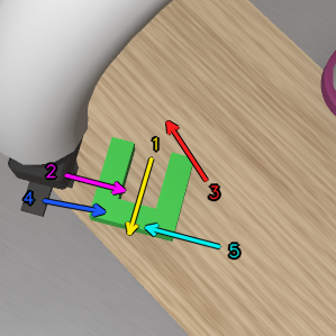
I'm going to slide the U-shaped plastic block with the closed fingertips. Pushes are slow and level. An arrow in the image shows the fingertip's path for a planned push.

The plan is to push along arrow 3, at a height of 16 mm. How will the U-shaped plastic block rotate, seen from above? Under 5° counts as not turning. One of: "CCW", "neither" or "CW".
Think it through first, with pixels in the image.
The push goes from [205, 179] to [168, 122].
In the image, it goes mostly up.
The center of mass is at [140, 194].
The push's line passes right of the center of mass.
Pushing up, right of the center of mass, turns it counterclockwise.
Answer: CCW
